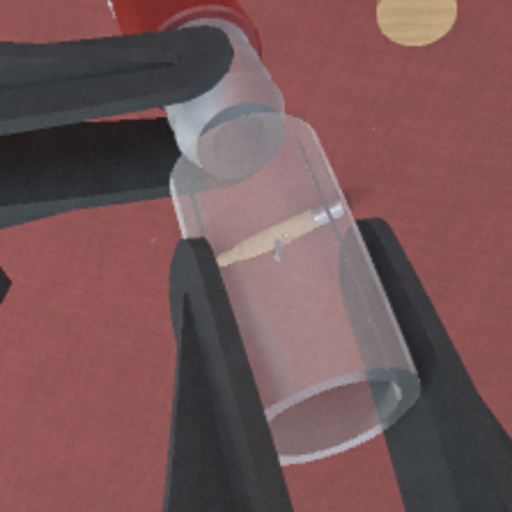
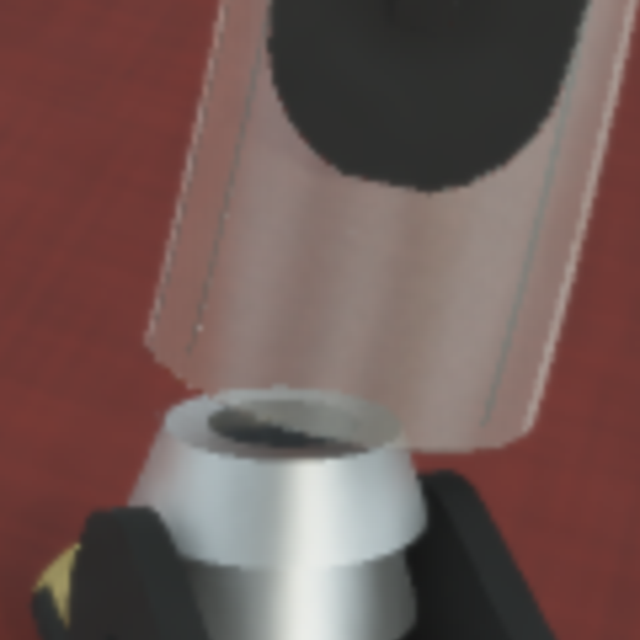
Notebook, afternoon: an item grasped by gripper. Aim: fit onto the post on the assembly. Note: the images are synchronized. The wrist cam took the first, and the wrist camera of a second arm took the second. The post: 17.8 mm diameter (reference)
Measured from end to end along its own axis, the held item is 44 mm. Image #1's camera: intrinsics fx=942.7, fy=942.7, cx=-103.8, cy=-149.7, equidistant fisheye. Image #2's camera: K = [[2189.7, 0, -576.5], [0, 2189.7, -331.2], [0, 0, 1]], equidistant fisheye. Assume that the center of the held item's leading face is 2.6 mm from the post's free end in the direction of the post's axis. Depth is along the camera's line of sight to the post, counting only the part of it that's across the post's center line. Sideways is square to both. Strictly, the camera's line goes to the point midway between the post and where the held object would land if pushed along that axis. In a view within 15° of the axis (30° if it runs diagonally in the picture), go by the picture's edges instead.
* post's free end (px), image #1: x=240, y=141
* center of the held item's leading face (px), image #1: x=245, y=168
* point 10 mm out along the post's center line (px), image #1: x=259, y=180
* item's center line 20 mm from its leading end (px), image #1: x=281, y=272
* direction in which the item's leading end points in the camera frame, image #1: [0.01, -0.46, 0.89]
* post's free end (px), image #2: x=283, y=422
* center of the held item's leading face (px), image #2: x=340, y=379
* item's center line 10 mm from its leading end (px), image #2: x=381, y=213
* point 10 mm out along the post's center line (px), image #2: x=292, y=255
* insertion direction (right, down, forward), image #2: [0.01, 1.00, -0.03]
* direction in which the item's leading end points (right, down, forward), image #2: [-0.16, 0.99, 0.04]
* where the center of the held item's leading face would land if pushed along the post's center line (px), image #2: x=337, y=423
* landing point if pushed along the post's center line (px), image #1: x=240, y=158
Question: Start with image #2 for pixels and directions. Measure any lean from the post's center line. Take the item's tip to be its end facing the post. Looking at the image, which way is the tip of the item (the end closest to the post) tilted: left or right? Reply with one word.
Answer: left
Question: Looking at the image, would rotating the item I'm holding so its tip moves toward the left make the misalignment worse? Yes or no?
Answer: Yes
